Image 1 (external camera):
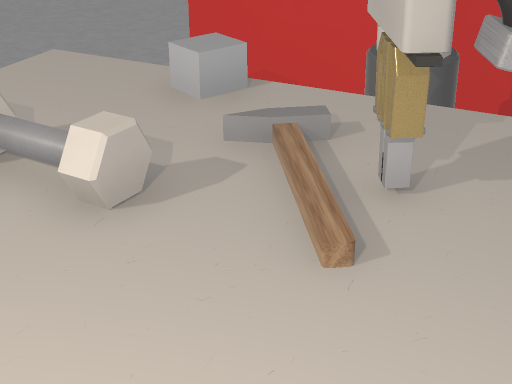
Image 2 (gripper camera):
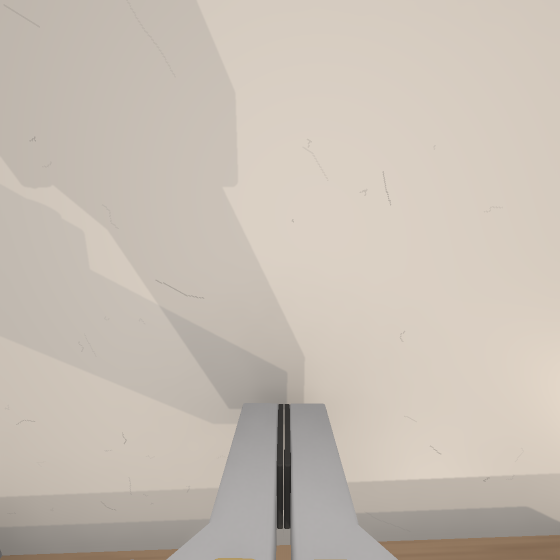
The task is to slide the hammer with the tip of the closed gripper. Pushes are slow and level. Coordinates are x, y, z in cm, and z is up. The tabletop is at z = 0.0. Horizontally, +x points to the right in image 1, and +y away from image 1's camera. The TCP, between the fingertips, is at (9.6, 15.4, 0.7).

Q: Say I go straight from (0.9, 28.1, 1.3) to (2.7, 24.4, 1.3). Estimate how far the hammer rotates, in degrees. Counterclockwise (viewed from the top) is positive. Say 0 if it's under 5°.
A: 0
